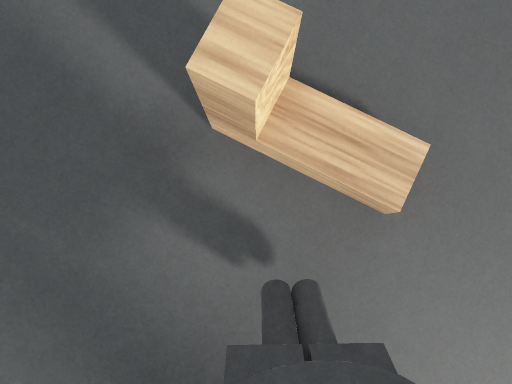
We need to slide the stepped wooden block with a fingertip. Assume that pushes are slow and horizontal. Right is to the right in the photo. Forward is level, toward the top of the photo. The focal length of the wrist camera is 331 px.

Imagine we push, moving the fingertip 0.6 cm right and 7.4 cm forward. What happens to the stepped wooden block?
It slides, and turns counterclockwise by about 30° (seen from above).
